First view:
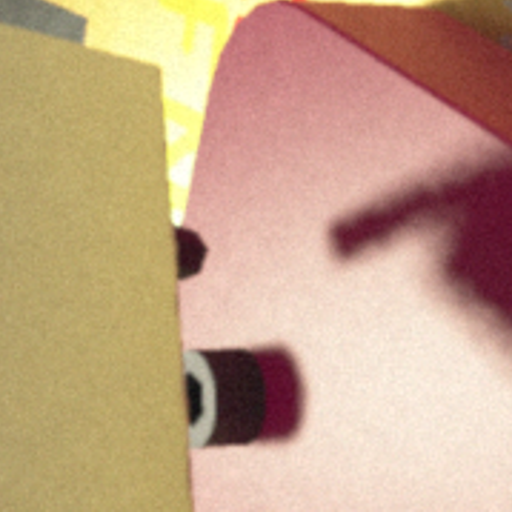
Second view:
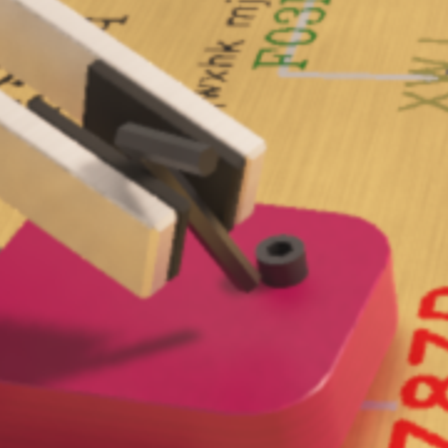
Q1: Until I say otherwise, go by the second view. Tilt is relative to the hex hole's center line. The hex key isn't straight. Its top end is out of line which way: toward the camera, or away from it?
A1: toward
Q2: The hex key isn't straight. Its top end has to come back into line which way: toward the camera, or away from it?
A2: away
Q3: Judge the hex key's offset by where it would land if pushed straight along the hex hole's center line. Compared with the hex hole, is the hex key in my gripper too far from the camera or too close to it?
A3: It's too close to the camera.
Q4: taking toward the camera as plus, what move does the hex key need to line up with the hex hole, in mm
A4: -9.9 mm
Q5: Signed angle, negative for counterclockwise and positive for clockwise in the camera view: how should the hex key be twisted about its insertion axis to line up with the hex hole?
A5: -17.1°
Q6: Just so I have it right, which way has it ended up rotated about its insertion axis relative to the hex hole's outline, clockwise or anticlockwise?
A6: Clockwise
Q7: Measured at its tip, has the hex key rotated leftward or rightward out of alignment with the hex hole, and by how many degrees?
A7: Rightward, 17.9°
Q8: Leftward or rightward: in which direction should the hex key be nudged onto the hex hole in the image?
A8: Rightward
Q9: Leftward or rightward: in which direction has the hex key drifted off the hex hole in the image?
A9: Leftward
